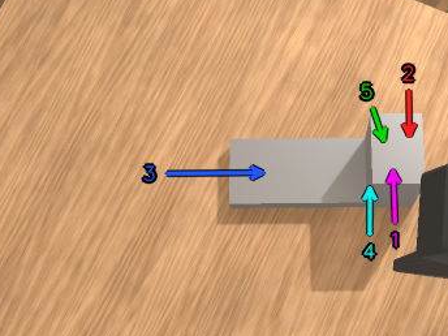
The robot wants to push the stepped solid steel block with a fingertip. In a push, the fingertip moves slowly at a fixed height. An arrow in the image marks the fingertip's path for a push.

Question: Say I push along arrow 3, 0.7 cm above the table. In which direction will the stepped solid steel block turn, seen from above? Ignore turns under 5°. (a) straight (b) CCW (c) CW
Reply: a
